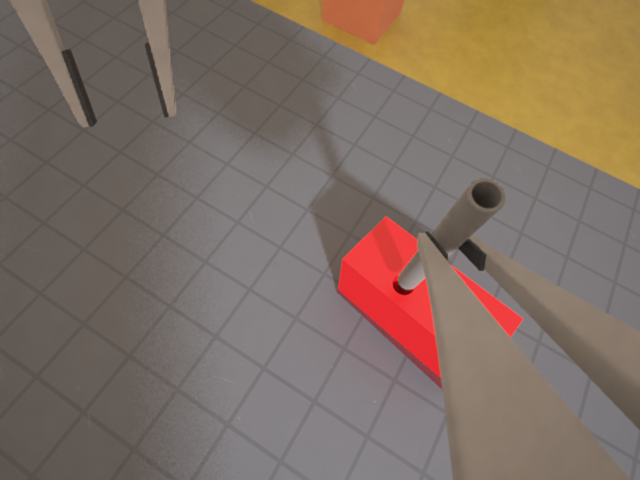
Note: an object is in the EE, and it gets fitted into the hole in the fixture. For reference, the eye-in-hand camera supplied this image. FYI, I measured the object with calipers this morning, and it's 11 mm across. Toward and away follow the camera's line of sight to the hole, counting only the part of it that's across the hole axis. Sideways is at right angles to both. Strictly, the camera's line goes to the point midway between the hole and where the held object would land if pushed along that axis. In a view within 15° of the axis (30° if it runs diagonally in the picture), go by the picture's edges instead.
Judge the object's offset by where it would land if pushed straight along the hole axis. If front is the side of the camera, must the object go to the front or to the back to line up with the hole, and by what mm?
To the back, 1 mm.
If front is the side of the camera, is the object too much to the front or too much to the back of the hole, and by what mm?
Too much to the front, 1 mm.
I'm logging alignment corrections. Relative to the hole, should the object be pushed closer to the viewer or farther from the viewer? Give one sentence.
It should be pushed farther from the viewer.
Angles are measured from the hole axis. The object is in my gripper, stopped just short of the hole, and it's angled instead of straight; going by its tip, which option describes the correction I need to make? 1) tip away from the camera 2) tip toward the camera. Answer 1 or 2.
2
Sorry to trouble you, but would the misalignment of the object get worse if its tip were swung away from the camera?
Yes
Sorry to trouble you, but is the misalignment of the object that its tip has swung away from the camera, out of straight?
Yes
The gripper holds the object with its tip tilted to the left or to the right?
The tip is tilted to the left.
